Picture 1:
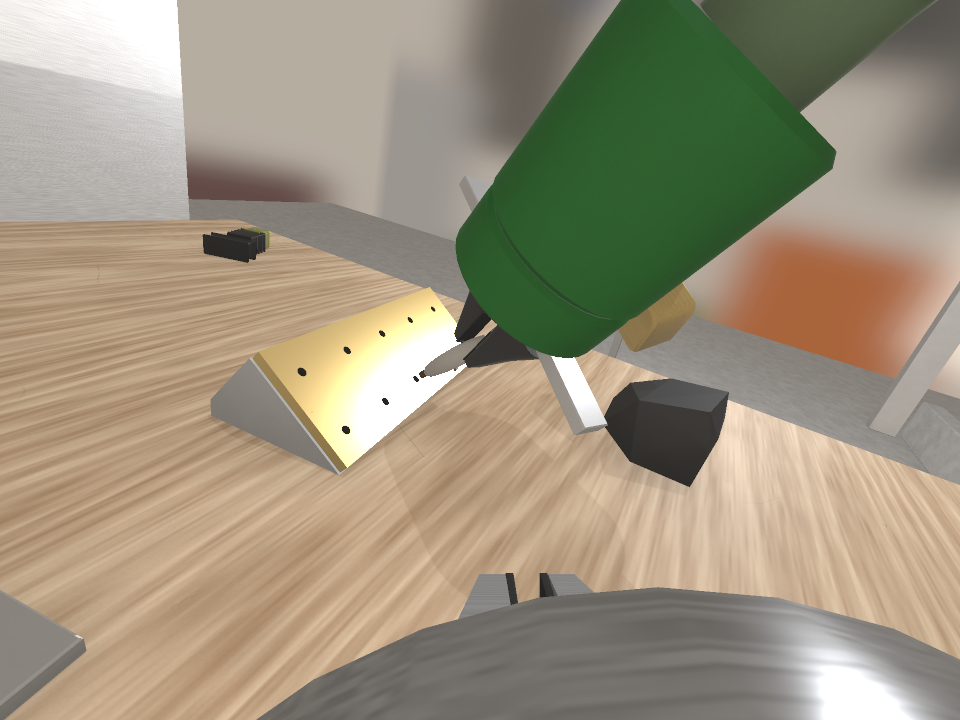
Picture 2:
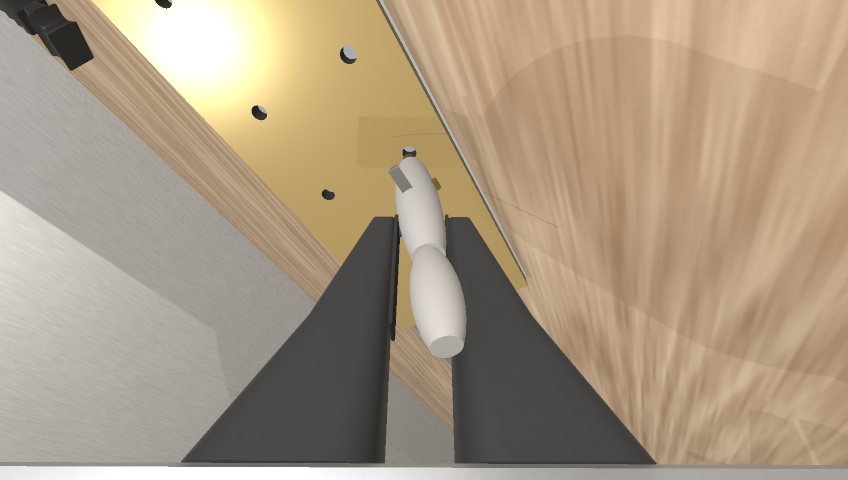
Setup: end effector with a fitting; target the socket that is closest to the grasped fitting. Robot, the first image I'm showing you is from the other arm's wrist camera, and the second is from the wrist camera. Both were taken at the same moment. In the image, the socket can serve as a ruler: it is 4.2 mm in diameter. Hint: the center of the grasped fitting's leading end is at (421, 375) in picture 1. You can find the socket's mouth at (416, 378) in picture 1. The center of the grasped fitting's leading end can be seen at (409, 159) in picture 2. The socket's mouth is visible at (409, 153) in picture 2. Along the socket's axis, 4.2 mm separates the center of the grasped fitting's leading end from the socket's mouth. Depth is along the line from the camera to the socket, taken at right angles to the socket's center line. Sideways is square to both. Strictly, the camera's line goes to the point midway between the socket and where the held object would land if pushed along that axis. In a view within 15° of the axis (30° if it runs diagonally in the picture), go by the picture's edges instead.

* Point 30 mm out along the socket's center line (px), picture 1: (454, 350)
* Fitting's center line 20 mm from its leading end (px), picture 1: (449, 360)
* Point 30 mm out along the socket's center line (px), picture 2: (405, 211)
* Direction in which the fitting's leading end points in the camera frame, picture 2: [-0.11, -0.59, 0.80]
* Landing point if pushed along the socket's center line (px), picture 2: (409, 153)
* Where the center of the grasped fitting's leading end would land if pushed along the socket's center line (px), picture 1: (416, 379)
